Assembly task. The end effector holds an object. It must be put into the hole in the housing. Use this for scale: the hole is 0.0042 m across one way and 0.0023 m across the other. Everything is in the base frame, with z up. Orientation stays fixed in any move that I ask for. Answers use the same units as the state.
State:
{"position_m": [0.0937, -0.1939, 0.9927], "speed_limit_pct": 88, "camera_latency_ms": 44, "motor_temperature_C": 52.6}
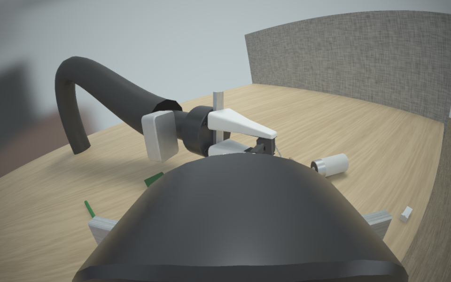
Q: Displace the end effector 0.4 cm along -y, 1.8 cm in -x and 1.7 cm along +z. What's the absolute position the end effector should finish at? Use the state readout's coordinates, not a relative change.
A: [0.0757, -0.1979, 1.0097]
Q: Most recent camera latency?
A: 44 ms
